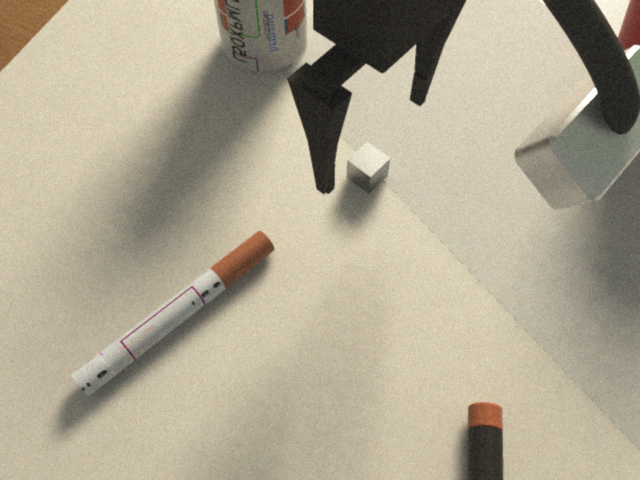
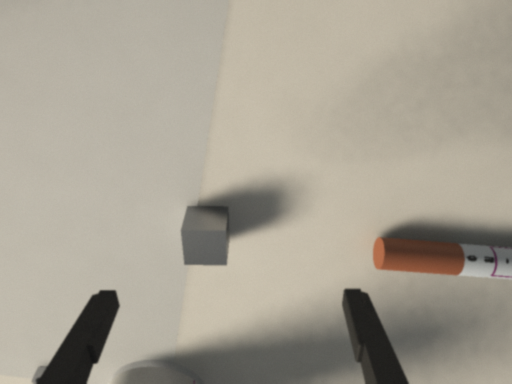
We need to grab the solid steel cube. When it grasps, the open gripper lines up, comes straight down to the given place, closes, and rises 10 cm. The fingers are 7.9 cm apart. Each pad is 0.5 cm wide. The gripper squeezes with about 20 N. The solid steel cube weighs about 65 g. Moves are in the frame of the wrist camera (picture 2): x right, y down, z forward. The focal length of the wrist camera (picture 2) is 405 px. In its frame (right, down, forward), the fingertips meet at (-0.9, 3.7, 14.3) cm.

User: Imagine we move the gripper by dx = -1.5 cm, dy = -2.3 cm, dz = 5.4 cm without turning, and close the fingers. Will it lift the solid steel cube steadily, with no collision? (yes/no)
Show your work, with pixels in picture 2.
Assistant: Open fingertips: (126, 221) and (288, 220)
Their height above the table: 0.5 cm
Way in: clear.
The fingers overlap it by 1.5 cm from their tips.
Width at the pads: 1.9 cm
Once gripped, the pads press on it head-on.
Weight: about 65 g
Center of mass: (206, 235), 0.5 cm horizontally from the middle of where it's gripped
The pads can hold that.
Answer: yes

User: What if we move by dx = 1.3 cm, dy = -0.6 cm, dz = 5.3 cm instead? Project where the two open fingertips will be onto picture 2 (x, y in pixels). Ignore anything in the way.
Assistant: (182, 255) and (346, 254)

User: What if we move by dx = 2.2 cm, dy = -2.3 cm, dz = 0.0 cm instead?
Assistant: (179, 232) and (403, 230)

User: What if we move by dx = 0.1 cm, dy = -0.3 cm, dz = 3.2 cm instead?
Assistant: (145, 270) and (329, 269)

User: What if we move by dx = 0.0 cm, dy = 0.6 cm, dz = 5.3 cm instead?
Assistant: (155, 282) and (318, 281)
